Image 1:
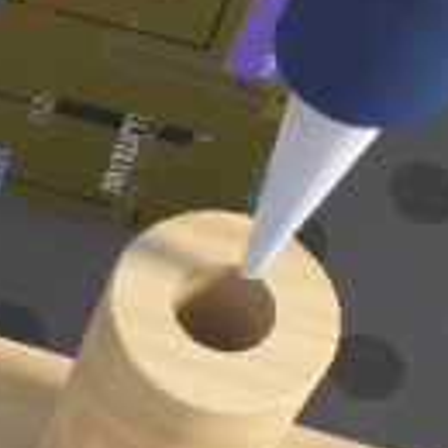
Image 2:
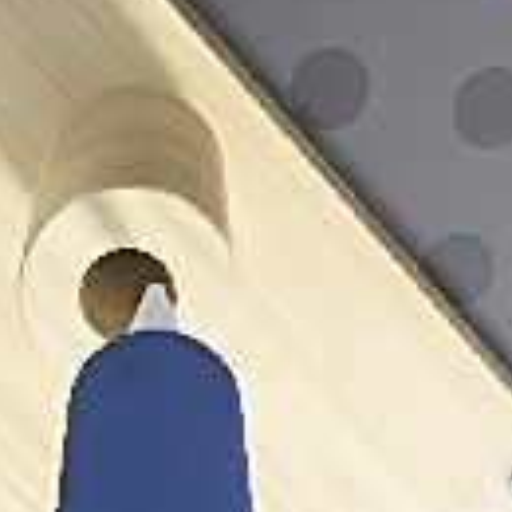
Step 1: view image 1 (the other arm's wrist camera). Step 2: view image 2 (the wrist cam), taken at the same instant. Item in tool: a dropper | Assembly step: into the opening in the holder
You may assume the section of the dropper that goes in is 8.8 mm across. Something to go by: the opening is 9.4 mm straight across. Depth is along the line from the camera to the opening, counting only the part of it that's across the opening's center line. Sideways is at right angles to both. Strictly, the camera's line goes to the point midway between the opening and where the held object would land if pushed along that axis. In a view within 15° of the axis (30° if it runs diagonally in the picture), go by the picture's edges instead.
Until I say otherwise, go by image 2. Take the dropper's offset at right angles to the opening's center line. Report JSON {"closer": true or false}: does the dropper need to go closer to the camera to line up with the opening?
{"closer": false}
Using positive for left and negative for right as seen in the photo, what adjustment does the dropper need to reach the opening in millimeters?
+2.6 mm
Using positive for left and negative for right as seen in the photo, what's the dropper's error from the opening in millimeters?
-2.6 mm
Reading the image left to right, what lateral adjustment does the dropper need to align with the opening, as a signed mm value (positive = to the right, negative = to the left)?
-2.6 mm
